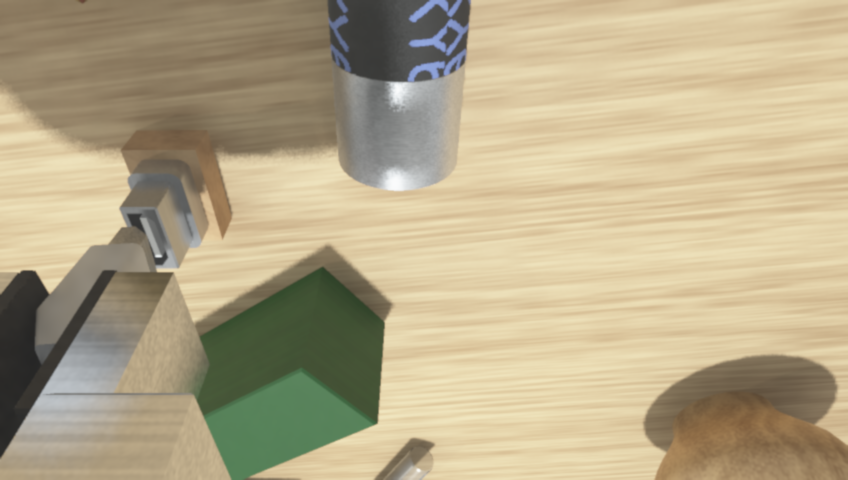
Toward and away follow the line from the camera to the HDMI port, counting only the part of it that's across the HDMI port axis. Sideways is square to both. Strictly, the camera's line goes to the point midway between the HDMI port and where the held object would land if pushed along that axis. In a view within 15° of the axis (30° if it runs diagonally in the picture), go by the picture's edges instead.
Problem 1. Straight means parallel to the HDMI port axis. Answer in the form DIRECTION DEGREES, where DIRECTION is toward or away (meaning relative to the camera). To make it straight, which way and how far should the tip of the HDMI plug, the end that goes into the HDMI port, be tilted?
toward 11
